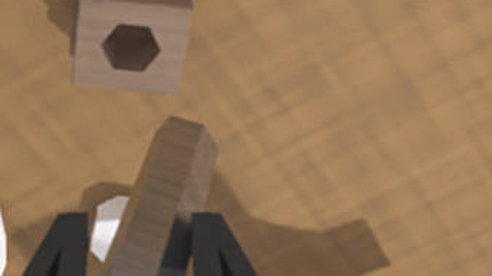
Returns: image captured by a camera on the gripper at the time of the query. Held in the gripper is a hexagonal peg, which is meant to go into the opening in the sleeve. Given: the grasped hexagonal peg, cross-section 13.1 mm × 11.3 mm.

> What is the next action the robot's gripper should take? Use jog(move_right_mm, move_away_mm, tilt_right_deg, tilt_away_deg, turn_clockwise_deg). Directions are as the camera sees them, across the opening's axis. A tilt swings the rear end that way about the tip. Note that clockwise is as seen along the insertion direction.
jog(-11.6, -2.1, 21, -8, 7)
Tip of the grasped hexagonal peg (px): (187, 138)
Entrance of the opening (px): (130, 48)
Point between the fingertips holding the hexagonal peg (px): (139, 226)
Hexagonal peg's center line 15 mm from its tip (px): (164, 207)
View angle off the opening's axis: 34.3°
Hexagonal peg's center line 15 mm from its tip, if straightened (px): (194, 203)
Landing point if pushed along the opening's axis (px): (178, 53)
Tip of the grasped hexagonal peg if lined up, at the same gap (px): (128, 131)
